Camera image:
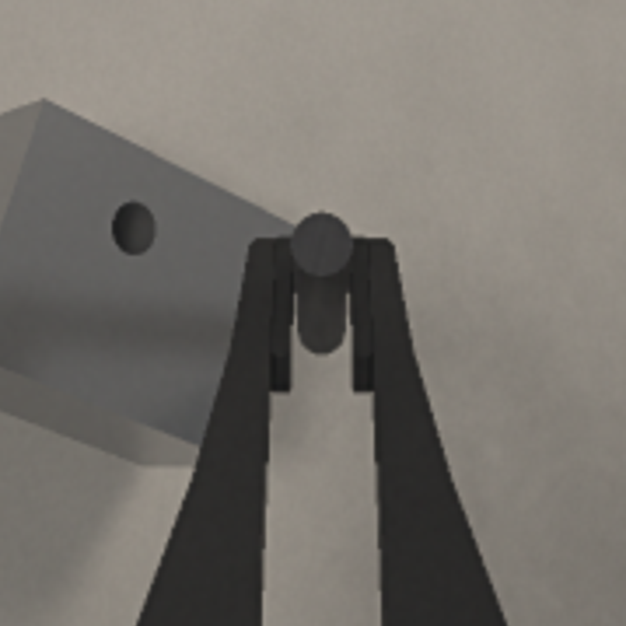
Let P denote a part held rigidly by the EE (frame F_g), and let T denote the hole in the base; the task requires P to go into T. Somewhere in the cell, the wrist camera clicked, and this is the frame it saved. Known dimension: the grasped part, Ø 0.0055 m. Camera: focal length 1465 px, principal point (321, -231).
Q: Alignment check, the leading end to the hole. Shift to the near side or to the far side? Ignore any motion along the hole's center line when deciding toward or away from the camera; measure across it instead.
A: near side
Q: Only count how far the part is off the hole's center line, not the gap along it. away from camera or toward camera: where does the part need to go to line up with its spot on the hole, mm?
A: toward camera, 19 mm
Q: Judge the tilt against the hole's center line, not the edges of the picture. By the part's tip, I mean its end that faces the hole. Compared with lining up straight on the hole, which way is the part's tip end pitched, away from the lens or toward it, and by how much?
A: Away from the lens, 38.9°
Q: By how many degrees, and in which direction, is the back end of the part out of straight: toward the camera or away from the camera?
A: 38.9°, toward the camera
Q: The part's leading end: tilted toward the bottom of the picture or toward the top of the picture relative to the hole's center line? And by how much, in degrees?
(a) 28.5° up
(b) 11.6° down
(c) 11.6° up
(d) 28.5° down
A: b
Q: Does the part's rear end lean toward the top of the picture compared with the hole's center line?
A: yes
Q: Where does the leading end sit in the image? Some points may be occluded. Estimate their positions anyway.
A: (321, 329)
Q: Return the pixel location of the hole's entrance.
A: (134, 228)
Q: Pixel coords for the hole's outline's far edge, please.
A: (155, 225)
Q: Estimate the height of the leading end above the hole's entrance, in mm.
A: 6 mm
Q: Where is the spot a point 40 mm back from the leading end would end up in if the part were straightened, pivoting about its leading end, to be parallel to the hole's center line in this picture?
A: (594, 298)
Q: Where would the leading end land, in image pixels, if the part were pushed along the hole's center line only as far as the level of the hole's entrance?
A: (286, 333)
